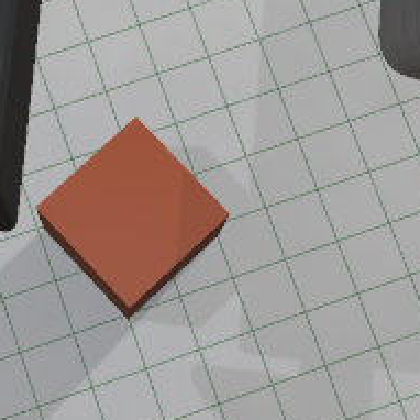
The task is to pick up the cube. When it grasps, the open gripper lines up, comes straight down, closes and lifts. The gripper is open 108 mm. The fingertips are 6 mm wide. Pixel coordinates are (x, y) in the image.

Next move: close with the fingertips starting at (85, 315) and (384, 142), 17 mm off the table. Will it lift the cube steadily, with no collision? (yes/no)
no
